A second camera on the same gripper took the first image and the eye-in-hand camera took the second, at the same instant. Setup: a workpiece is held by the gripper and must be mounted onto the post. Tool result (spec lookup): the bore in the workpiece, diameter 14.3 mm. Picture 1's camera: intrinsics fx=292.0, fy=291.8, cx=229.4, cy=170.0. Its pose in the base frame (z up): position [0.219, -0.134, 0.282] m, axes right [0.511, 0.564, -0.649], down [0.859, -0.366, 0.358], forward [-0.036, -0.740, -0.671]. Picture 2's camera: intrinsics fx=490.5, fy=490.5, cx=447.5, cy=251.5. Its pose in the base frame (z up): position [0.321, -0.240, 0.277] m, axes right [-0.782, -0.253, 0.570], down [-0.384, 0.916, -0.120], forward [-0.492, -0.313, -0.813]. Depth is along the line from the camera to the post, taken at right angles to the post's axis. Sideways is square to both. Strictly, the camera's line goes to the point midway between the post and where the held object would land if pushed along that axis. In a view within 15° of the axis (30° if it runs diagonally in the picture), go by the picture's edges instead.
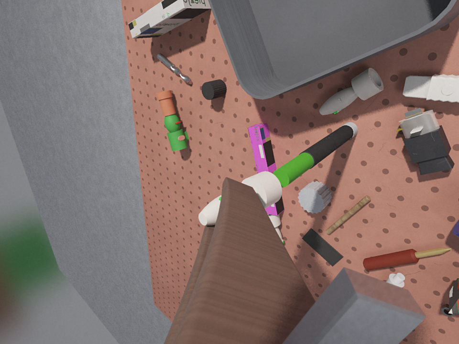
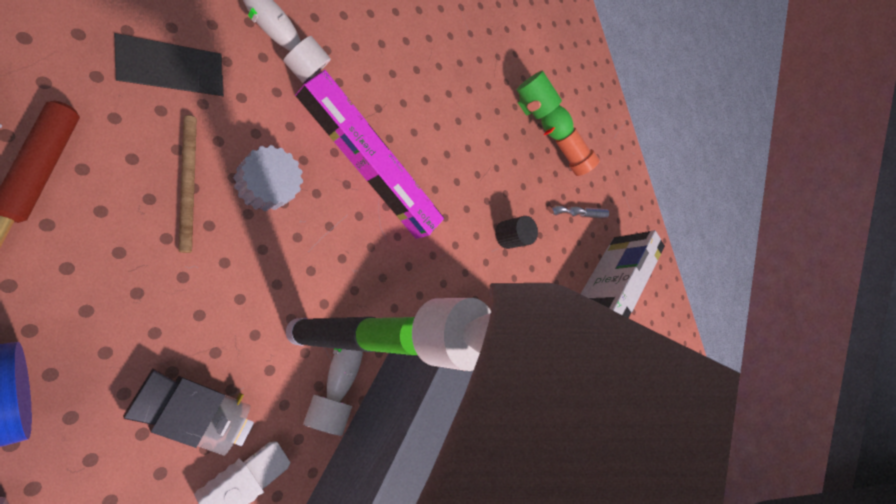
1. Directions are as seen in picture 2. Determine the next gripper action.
Swing the workpiece's rear end 6° to the near side, pivoting on its leading end. Move the workpiece 1.6 mm toward the bottom of the picture. Then slide it straight on.
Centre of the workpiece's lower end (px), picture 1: (268, 187)
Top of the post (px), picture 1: (280, 178)
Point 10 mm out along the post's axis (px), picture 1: (272, 184)
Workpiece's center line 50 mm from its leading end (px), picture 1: (211, 214)
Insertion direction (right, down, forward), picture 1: [0.65, -0.36, 0.67]
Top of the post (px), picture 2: (416, 335)
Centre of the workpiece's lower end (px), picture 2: (438, 331)
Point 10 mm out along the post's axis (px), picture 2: (432, 336)
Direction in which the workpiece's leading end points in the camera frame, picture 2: [-0.65, 0.08, 0.75]
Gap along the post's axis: 13.2 mm
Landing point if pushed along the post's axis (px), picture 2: (417, 331)
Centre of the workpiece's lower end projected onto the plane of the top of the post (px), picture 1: (279, 179)
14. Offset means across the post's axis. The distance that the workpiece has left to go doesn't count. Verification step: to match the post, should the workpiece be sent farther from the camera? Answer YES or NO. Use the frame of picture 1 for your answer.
NO
